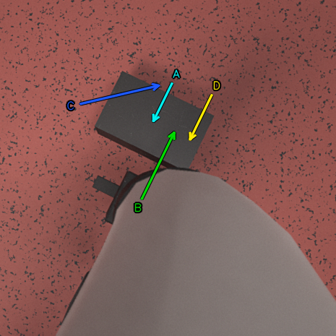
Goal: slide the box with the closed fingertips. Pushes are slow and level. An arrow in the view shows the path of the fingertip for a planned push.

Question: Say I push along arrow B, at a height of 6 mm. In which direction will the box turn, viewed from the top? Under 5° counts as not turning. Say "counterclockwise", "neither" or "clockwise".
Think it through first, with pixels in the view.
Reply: The push goes from (141, 198) to (174, 132).
In the view, it goes mostly up.
The center of mass is at (151, 125). Projected to the push's height, it's at (148, 128).
The push's line passes right of the center of mass.
Pushing up, right of the center of mass, turns it counterclockwise.
Answer: counterclockwise
